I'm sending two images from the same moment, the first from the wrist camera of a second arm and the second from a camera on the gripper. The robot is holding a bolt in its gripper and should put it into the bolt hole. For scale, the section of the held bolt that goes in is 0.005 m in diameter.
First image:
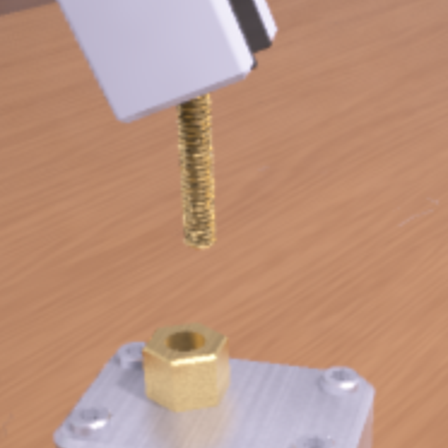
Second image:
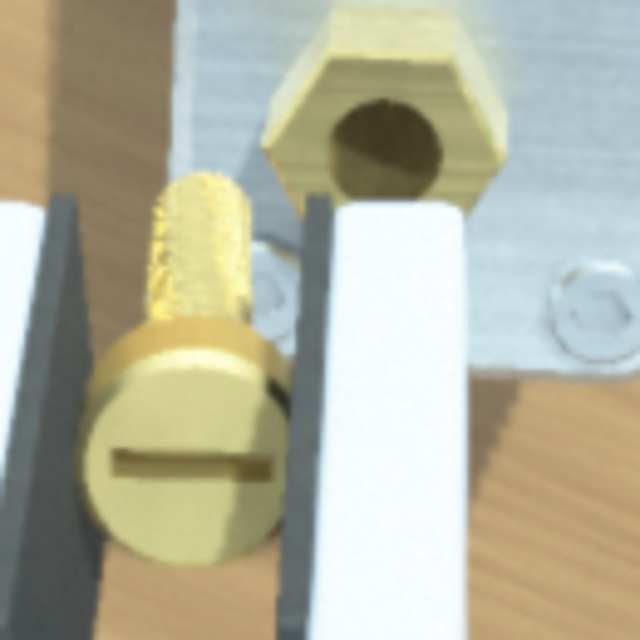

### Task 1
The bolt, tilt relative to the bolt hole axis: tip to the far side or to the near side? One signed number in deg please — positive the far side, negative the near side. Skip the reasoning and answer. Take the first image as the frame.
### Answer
5
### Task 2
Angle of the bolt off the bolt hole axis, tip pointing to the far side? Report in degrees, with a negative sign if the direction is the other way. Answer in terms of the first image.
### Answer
5
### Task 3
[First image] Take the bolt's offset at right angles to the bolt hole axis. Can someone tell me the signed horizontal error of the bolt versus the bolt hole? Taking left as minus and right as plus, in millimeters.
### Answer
+3 mm
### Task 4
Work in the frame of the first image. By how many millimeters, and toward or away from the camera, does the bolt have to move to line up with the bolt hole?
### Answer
8 mm toward the camera.
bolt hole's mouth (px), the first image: (185, 341)
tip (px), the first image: (200, 241)
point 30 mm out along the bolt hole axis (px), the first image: (172, 152)
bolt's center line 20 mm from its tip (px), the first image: (194, 116)
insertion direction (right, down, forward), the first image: [-0.04, 0.82, 0.58]
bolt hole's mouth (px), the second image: (384, 155)
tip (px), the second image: (202, 216)
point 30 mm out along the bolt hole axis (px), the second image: (362, 357)
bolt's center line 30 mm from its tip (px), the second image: (193, 433)
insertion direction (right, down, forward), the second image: [0.00, -0.23, 0.97]
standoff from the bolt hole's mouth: 13 mm
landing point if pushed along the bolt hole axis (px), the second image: (223, 140)
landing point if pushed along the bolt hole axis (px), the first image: (204, 315)
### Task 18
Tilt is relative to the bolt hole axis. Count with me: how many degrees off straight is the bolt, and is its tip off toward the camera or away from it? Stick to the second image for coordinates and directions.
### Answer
2 degrees, away from the camera.
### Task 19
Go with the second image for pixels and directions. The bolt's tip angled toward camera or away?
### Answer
away
